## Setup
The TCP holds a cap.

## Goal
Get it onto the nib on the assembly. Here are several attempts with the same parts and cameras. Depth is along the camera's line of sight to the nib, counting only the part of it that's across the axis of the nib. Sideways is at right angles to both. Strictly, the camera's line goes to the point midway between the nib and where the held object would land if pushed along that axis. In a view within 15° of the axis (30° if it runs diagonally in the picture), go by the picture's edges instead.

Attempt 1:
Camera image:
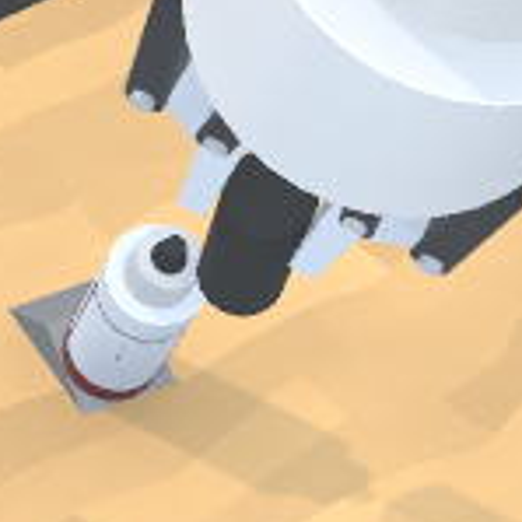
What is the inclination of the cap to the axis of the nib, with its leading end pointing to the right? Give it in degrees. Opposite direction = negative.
5
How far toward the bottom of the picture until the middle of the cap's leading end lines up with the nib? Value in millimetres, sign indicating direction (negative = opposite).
-6
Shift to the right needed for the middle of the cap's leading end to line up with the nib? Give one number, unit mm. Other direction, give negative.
-13
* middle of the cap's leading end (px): [241, 274]
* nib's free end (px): [176, 245]
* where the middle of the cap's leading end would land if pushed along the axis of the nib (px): [238, 278]
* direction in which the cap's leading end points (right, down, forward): [-0.18, 0.39, 0.90]

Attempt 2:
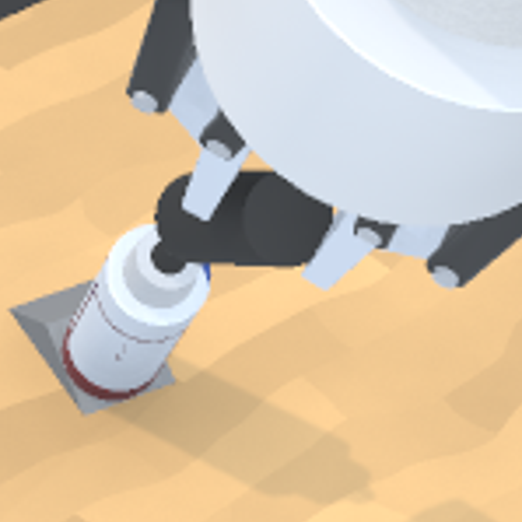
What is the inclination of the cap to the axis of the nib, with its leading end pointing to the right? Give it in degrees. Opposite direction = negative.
-19
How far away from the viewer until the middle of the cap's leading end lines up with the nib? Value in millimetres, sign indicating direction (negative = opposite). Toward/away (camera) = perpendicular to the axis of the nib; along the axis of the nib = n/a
-2
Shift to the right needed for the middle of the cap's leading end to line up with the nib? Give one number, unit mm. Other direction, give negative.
-1
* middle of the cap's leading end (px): [197, 217]
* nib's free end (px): [176, 245]
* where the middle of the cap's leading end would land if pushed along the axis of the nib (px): [183, 240]
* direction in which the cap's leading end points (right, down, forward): [-0.44, 0.03, 0.90]

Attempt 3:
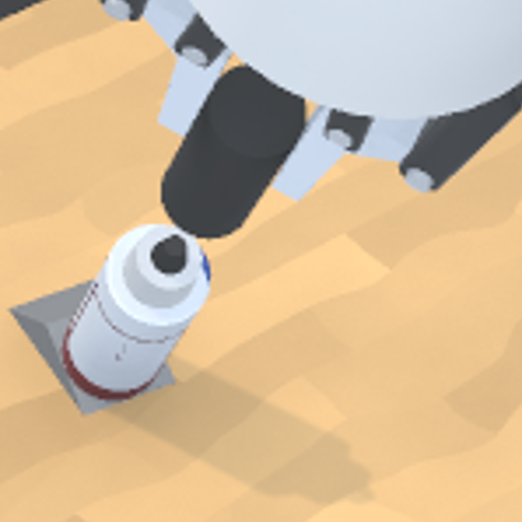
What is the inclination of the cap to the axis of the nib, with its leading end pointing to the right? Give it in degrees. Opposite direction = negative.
0
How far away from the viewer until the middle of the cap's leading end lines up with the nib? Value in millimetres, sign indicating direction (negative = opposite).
0
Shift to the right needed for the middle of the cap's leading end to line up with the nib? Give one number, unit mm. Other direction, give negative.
0
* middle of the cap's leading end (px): [206, 195]
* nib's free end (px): [176, 245]
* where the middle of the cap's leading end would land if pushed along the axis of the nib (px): [176, 245]
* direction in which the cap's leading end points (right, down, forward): [-0.27, 0.36, 0.89]

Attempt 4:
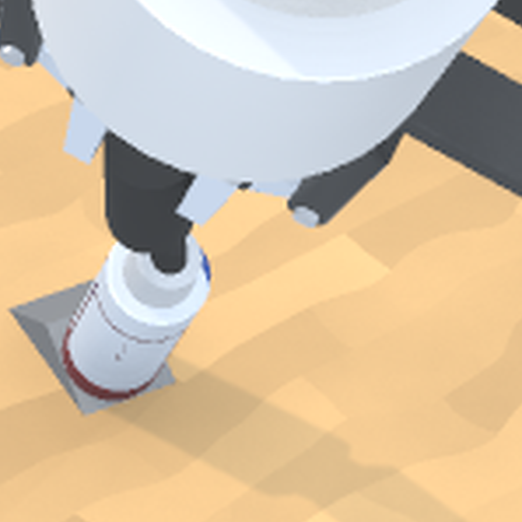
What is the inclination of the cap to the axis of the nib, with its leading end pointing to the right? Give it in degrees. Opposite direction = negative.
8
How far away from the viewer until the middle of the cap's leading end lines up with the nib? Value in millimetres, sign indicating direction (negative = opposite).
-3
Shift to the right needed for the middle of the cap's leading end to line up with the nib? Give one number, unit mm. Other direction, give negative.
8
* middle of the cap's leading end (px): [150, 211]
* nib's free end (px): [176, 245]
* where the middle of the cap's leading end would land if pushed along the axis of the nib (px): [148, 214]
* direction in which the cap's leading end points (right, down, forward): [-0.10, 0.31, 0.94]
